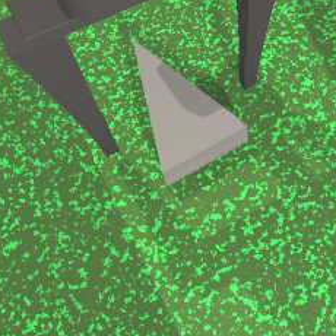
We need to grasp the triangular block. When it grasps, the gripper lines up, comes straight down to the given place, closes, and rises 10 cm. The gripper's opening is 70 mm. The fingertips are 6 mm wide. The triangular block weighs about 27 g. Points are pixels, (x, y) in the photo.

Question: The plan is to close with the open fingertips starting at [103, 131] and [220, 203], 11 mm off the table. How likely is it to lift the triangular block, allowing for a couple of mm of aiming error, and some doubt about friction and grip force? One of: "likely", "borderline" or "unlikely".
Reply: borderline
